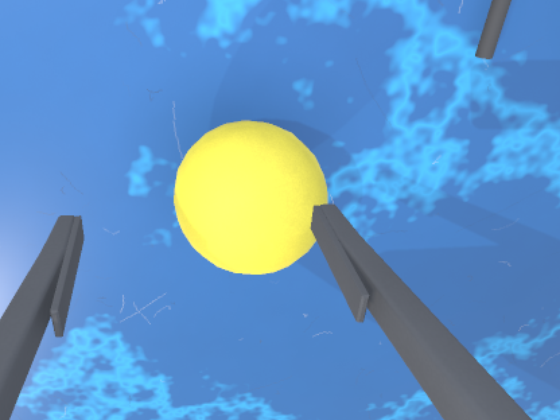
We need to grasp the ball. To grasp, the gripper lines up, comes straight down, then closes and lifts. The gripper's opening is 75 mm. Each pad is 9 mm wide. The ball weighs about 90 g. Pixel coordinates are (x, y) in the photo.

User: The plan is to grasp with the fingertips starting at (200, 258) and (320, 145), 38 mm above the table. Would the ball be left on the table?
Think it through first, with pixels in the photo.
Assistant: Way in: clear.
The fingers overlap it by 28 mm from their tips.
Width at the pads: 63 mm
Once gripped, the pads press on it about 15° from head-on.
Weight: about 90 g
Center of mass: (248, 195), 3 mm horizontally from the middle of where it's gripped
The pads can hold that.
Answer: No
